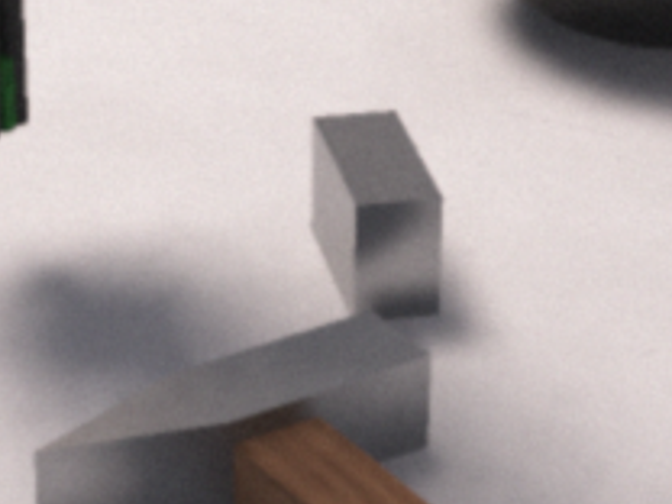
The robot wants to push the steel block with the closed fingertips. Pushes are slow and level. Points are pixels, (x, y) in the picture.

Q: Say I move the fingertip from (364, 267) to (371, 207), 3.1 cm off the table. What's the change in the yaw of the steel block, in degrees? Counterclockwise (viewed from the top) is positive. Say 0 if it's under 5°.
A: 0
